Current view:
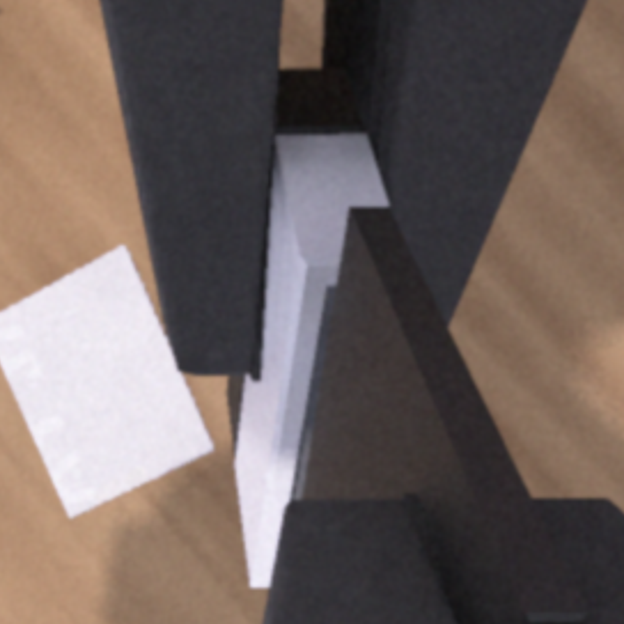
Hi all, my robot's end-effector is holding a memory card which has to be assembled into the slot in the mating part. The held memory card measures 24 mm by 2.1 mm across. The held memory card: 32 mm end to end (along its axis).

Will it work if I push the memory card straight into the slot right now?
Not yet. Tilt the memory card's rear end 3° left and 6° farther from the camera, pivoting on its leading end. Shift the memory card 1.6 mm left and 5.5 mm farther from the camera. Then push it straight in.
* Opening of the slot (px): [317, 448]
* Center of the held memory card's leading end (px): [333, 402]
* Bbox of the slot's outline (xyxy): [276, 284, 370, 575]
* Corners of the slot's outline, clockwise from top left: [326, 285], [370, 284], [310, 575], [276, 575]
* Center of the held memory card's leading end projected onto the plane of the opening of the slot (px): [328, 377]
